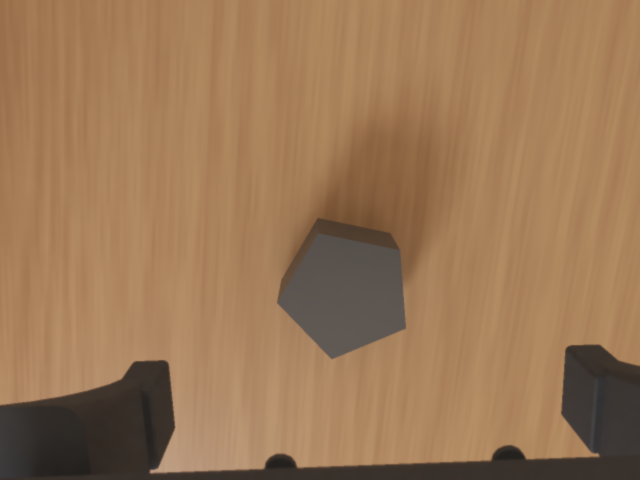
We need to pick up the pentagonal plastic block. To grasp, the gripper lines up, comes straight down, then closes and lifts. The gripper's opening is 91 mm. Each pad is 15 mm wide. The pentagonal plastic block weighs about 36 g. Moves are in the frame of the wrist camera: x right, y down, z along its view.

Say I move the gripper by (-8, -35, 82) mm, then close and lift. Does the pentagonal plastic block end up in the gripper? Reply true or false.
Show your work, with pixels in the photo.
Open fingertips: (206, 243) and (451, 234)
Their height above the table: 11 mm
Way in: clear.
The fingers overlap it by 16 mm from their tips.
Width at the pads: 35 mm
Once gripped, the pads press on it about 20° from head-on.
Weight: about 36 g
Center of mass: (344, 284), 16 mm horizontally from the middle of where it's gripped
The pads can hold that.
Answer: true
